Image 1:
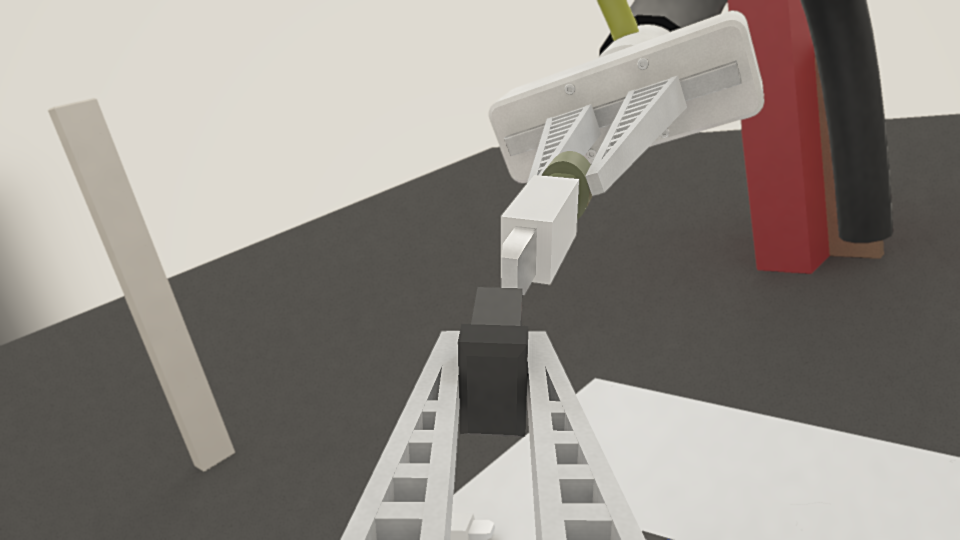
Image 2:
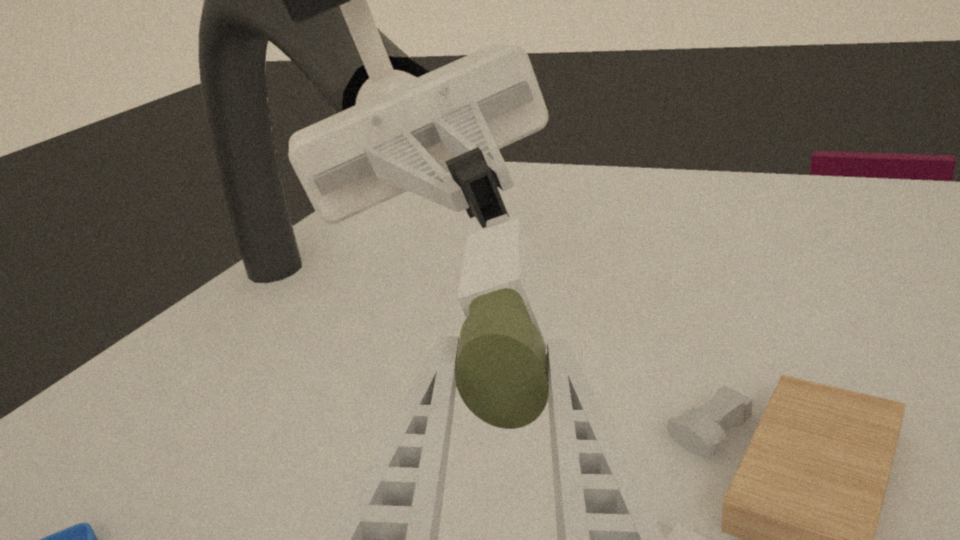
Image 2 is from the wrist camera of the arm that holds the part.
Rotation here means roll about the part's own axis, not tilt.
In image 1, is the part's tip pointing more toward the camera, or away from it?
toward
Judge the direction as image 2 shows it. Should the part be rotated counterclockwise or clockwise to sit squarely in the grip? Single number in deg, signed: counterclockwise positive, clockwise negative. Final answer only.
-22
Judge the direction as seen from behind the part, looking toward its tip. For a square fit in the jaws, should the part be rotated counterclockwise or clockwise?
clockwise
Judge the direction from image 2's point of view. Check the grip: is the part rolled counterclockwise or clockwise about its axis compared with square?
counterclockwise
